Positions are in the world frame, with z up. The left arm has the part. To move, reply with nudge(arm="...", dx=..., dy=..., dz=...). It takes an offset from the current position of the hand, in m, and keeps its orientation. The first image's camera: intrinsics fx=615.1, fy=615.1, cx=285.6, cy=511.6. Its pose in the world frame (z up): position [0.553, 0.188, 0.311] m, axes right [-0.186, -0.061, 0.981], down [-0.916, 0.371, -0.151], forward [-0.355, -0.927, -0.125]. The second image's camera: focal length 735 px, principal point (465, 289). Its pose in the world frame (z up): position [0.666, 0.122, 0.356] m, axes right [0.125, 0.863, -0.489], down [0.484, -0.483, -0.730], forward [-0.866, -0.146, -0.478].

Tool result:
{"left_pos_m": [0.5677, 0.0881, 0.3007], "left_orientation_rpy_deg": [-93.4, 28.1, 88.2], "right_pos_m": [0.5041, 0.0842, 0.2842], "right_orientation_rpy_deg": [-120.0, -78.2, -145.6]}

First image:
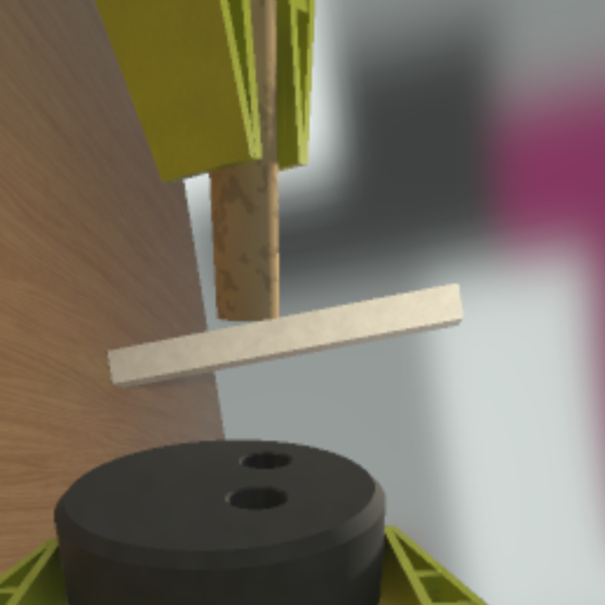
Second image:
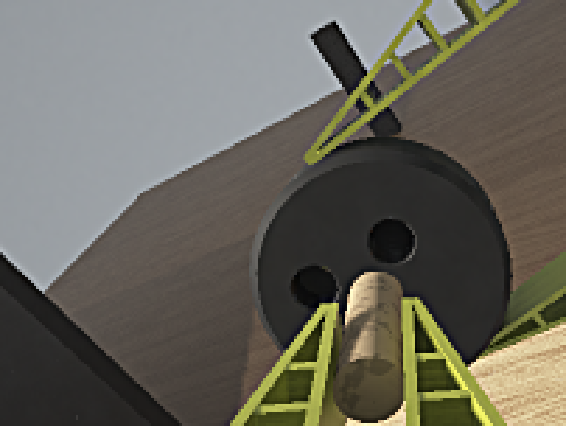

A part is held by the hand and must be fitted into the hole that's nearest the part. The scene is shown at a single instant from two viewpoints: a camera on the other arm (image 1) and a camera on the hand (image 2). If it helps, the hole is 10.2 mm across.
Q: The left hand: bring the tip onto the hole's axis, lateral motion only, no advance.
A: nudge(arm="left", dx=-0.0002, dy=0.0025, dz=0.0008)
